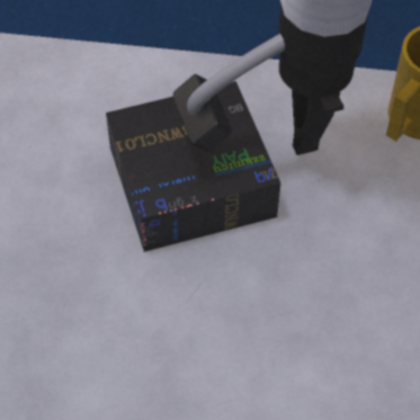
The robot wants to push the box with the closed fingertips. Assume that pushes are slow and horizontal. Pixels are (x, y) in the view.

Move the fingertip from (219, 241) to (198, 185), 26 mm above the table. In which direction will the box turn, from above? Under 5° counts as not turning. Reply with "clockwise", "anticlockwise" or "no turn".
no turn
